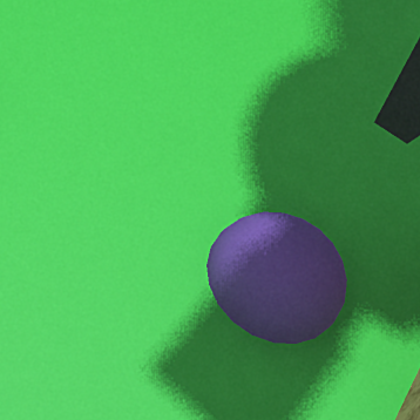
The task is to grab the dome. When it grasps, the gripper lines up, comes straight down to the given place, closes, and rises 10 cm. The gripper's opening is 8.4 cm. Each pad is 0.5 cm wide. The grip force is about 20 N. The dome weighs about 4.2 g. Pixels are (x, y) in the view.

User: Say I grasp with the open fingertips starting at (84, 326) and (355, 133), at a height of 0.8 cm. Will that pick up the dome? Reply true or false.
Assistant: false
